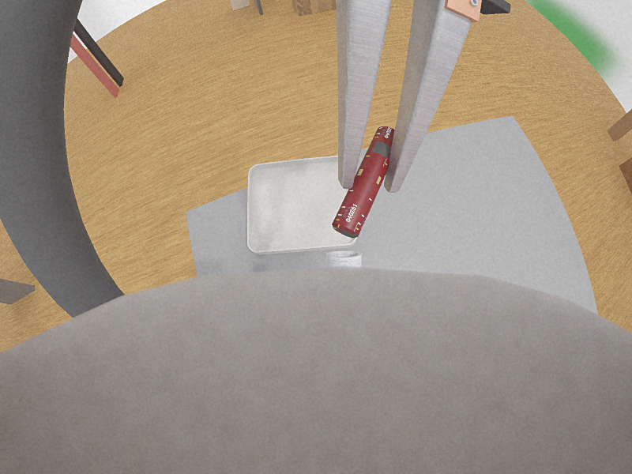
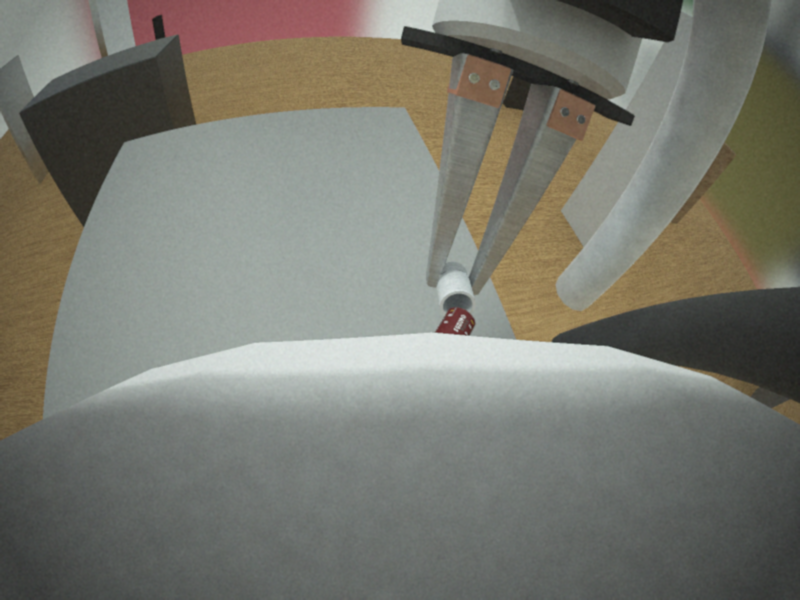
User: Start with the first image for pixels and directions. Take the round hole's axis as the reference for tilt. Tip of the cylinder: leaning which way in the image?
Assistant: Left
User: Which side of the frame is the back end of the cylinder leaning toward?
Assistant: Right
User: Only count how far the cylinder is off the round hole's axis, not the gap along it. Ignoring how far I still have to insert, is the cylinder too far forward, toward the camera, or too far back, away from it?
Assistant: It's too far forward.
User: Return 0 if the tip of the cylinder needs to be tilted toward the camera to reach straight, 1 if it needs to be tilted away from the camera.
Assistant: 1
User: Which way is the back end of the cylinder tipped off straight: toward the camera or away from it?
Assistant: The back end is tipped away from the camera.
